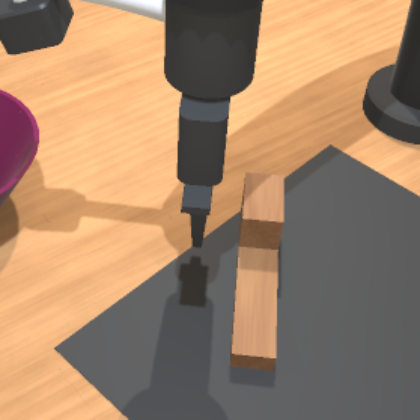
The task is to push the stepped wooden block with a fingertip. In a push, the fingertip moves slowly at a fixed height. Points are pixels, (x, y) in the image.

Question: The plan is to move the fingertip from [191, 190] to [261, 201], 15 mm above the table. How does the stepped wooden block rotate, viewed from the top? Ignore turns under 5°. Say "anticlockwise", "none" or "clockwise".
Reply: clockwise
